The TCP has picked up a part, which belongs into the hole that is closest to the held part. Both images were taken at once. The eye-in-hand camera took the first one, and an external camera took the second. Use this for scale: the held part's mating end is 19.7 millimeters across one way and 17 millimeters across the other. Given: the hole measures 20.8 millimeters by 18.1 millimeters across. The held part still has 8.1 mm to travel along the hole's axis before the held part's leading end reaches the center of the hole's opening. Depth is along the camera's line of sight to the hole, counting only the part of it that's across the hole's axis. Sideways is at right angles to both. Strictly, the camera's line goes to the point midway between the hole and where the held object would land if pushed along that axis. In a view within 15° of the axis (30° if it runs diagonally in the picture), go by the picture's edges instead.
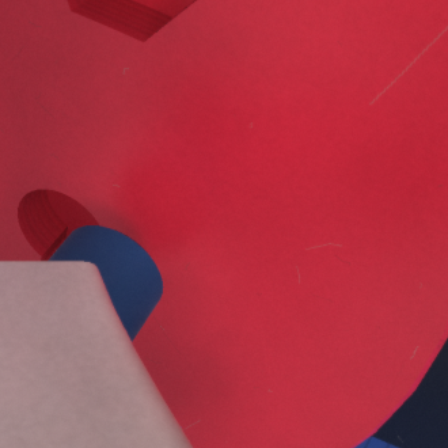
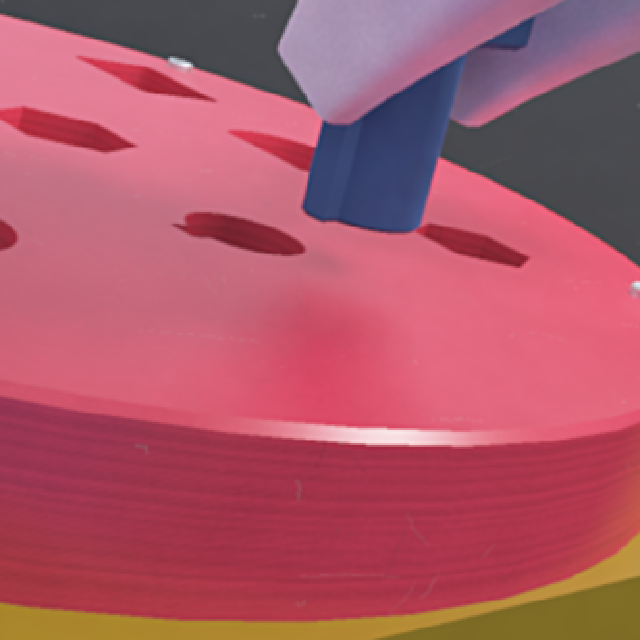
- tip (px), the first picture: (115,266)
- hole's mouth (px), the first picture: (60,232)
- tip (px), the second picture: (362,215)
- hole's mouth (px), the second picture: (245,233)
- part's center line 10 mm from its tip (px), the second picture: (379,149)
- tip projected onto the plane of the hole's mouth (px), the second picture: (346,268)
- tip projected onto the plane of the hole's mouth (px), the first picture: (138,235)
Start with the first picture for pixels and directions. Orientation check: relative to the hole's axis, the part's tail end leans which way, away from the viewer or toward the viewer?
away
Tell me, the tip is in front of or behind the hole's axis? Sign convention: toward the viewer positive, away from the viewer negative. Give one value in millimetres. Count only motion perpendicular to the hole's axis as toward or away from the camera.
11.9
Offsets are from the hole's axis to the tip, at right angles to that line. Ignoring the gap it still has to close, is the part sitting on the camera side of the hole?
Yes
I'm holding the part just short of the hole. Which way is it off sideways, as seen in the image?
Right.
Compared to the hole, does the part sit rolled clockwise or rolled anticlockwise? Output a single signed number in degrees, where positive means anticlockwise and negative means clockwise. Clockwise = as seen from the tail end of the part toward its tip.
7
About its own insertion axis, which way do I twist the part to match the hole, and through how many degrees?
Clockwise, through 7 degrees.
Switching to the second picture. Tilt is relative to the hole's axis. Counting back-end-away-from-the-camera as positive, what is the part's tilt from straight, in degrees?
-2 degrees
